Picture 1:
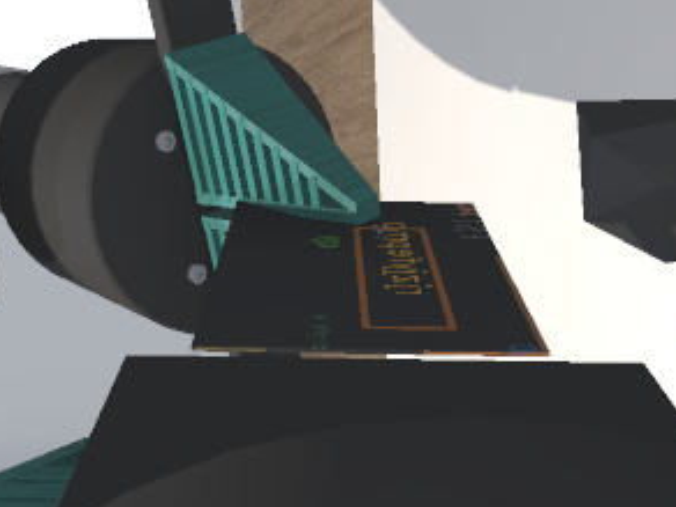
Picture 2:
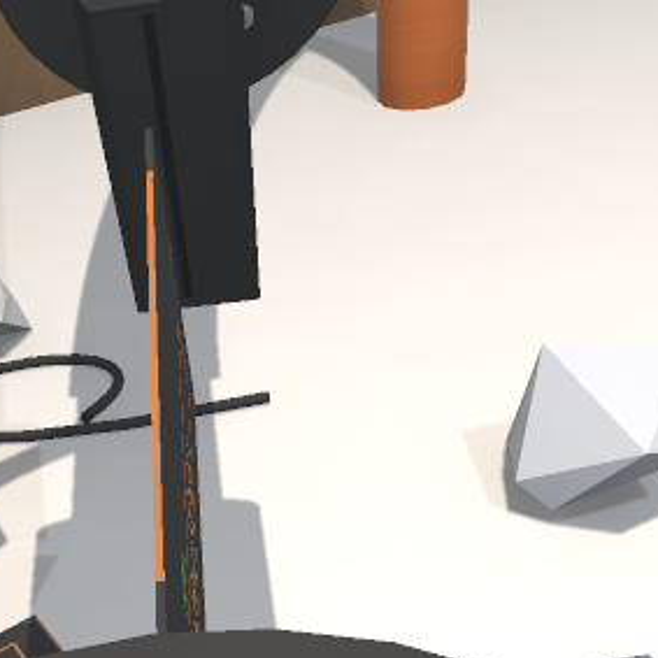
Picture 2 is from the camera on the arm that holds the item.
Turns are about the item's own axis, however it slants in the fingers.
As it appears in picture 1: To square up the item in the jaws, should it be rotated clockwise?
no
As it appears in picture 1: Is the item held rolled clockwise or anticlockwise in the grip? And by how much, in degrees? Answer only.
10° clockwise
